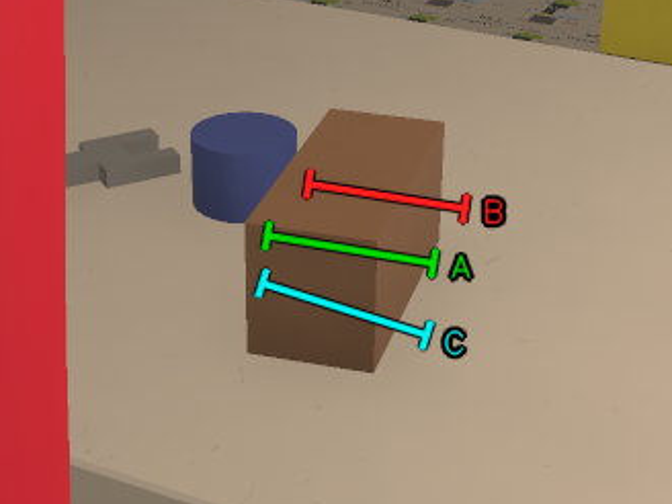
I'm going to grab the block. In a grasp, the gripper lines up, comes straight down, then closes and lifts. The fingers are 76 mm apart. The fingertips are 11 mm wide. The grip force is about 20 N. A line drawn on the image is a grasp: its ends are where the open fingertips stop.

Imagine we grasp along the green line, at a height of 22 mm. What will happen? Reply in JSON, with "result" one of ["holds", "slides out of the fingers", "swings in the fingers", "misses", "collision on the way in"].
{"result": "holds"}
